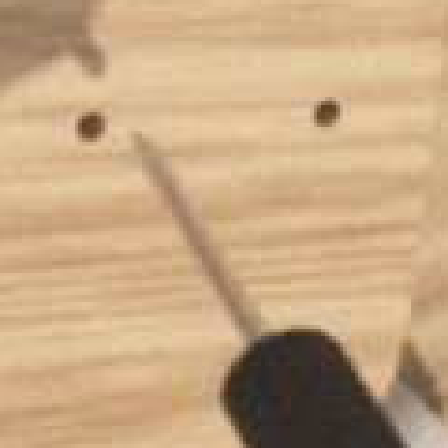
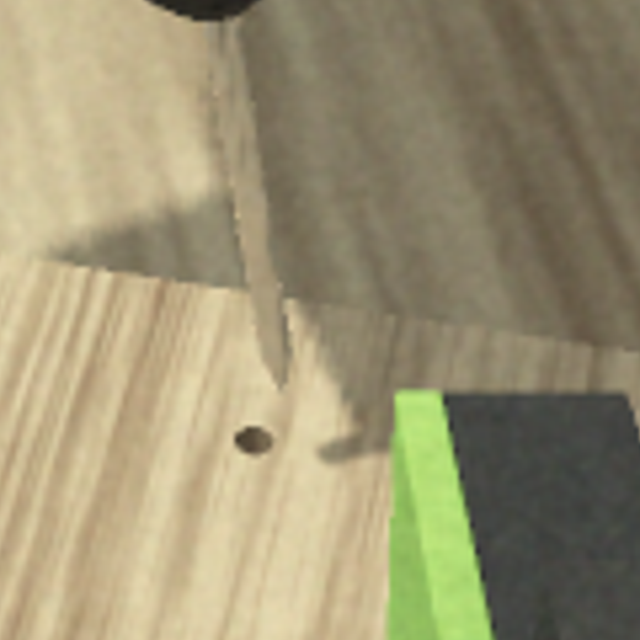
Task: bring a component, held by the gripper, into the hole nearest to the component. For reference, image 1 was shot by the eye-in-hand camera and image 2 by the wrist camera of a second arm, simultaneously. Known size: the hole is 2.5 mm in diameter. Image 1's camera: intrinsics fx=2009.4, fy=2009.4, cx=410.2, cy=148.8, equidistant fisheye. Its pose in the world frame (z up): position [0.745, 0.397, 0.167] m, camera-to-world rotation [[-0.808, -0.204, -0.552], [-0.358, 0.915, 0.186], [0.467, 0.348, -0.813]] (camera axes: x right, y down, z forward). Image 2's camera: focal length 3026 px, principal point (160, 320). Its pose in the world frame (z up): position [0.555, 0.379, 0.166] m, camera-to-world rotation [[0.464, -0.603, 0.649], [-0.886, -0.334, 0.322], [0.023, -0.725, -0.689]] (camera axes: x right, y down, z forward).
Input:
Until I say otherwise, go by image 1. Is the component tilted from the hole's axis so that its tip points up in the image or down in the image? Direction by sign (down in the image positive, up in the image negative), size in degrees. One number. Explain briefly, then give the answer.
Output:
Tip at (134, 131)
30 mm back along its center line: (275, 366)
If it were straight, that would be at (300, 291)
The difference has a component of 73.0 px down in the image
At about 13.67 px/mm, that's 73.0 / 13.67 = 5.3 mm
Its rear end leans asin(5.3 / 30) = 10° that way, so its tip points up in the image
=> -10
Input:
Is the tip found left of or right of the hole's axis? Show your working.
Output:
Tip at (134, 131), hole at (91, 127)
Gap along the axis ≈ 6.0 mm
Pushed straight in, it lands at (107, 105)
Its miss has a component of 17.7 px right
Scale that way ≈ 12.09 px/mm
Offset = 17.7 / 12.09 = 1.5 mm
=> Right
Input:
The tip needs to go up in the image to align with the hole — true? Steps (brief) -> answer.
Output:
Tip at (134, 131), hole at (91, 127)
Gap along the axis ≈ 6.0 mm
Pushed straight in, it lands at (107, 105)
Its miss has a component of 18.5 px up in the image
Scale that way ≈ 11.76 px/mm
Offset = 18.5 / 11.76 = 1.6 mm
=> No
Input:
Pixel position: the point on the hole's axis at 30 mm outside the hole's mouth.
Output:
(242, 280)
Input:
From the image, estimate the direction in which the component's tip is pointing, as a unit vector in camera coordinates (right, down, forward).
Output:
[-0.41, -0.52, 0.75]
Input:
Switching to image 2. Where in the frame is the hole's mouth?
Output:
(254, 440)
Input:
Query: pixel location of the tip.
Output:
(282, 392)
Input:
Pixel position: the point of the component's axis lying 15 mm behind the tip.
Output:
(250, 202)
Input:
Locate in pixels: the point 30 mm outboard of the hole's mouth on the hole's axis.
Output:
(277, 74)
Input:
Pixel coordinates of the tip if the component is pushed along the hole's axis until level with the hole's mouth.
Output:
(278, 459)
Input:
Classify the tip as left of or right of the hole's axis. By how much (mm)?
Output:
1.6 mm right
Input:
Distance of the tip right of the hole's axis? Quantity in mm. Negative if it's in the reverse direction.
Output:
1.6
